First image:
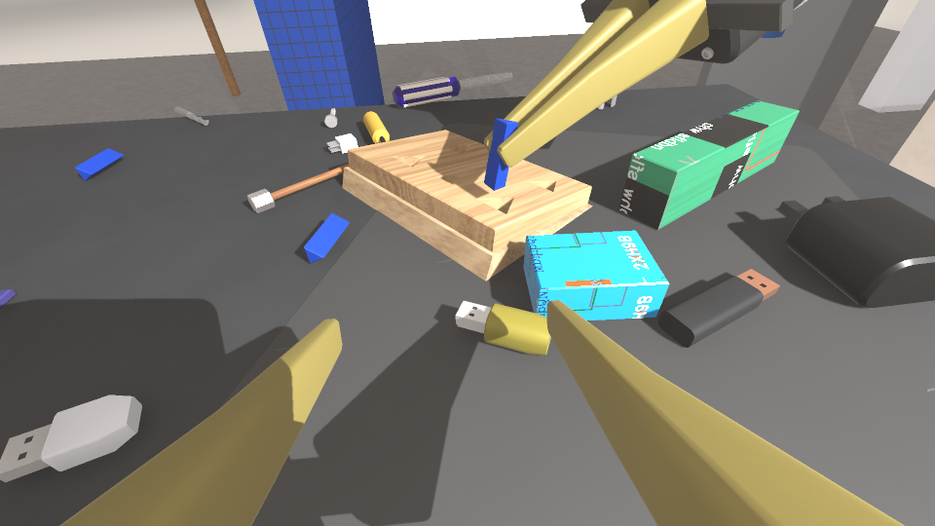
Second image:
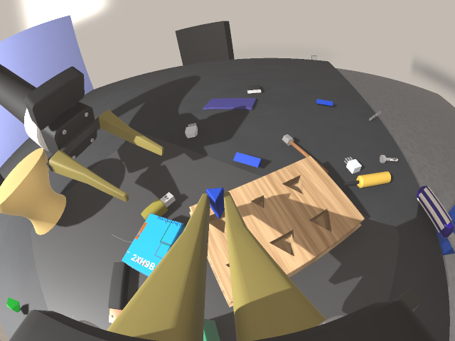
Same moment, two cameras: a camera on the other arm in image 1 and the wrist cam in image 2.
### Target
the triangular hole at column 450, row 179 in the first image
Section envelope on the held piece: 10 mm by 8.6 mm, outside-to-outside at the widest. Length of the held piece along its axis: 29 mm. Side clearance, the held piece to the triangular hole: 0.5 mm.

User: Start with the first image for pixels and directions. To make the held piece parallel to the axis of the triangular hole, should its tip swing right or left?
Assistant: right
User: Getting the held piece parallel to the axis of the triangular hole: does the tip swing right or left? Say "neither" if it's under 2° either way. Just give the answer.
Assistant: right
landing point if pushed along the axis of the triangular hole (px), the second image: (219, 216)
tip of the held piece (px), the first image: (494, 187)
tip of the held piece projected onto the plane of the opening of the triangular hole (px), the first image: (492, 202)
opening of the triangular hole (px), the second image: (259, 201)
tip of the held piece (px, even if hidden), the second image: (218, 211)
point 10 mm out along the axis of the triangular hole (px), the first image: (451, 160)
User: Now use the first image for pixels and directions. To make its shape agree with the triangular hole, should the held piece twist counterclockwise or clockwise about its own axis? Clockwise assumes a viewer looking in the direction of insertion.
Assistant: counterclockwise
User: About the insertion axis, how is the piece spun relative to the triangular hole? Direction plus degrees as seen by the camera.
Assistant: CW 19.2°
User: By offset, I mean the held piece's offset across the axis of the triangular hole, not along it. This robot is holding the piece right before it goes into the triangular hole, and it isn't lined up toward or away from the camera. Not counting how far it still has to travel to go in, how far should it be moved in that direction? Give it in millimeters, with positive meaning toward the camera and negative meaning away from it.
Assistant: -23.0 mm
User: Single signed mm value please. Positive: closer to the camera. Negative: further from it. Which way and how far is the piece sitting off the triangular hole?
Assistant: 23.0
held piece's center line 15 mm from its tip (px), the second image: (216, 203)
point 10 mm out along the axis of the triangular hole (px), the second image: (260, 194)
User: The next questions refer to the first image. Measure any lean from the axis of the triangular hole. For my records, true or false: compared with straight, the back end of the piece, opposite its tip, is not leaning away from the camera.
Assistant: False
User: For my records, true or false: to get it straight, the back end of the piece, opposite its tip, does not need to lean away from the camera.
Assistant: True
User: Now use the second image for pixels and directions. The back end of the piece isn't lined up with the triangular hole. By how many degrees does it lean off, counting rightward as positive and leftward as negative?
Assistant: +2.5°
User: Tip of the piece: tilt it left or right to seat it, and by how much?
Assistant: Right by 2.5°
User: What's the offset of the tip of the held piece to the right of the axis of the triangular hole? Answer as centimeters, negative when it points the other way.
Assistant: -2.95
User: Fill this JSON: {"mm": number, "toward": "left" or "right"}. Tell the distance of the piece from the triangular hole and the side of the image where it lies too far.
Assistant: {"mm": 29.5, "toward": "left"}
